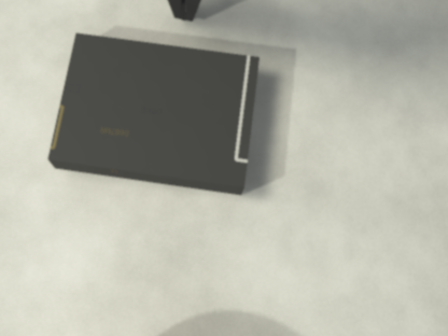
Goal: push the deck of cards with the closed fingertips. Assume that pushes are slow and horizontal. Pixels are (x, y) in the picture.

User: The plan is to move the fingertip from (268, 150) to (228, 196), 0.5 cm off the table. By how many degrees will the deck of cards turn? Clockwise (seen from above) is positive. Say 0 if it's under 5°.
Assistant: 17
